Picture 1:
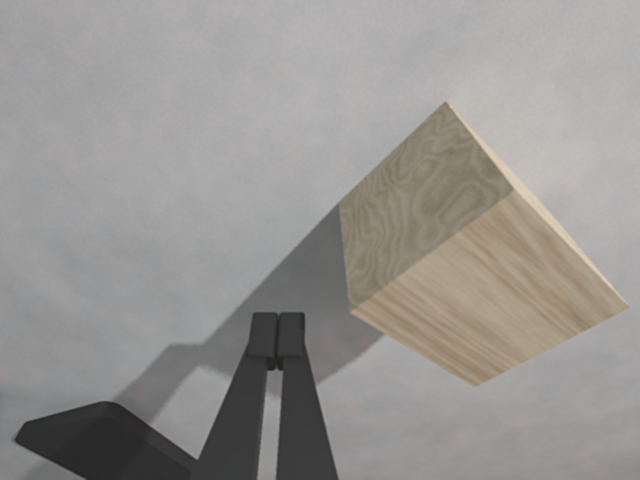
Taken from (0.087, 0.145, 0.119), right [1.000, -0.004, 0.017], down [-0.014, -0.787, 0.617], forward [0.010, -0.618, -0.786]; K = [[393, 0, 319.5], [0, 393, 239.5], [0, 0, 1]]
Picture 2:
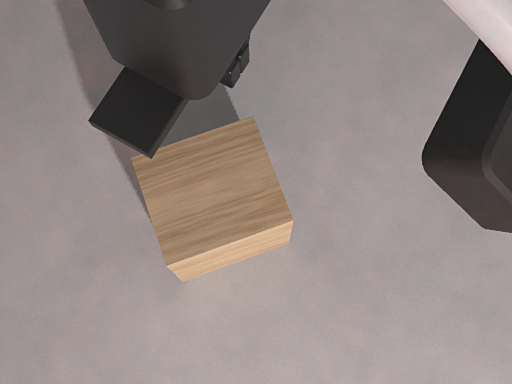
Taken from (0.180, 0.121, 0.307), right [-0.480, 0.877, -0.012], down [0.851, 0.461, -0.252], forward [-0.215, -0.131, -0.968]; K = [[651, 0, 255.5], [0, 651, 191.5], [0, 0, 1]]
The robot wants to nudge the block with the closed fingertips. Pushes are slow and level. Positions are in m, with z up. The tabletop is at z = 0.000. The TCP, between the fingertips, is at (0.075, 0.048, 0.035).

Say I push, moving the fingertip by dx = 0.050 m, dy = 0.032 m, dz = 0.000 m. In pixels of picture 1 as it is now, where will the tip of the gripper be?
(456, 238)

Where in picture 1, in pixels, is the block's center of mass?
(460, 245)

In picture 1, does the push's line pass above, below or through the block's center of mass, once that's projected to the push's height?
Above it

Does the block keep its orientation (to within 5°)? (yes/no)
no

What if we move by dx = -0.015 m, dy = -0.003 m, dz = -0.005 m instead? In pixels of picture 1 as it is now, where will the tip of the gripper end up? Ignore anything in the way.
(237, 314)
